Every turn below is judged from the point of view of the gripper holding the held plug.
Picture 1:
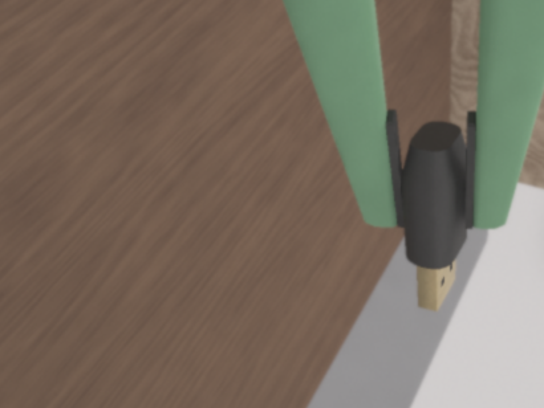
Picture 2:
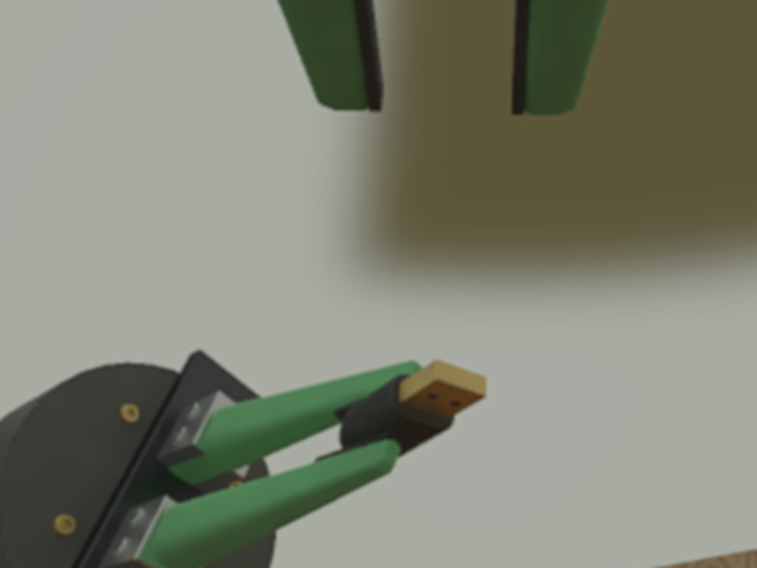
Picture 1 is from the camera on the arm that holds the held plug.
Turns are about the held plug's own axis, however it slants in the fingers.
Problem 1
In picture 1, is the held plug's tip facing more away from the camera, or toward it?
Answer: away
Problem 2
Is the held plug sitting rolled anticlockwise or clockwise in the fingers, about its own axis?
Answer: clockwise
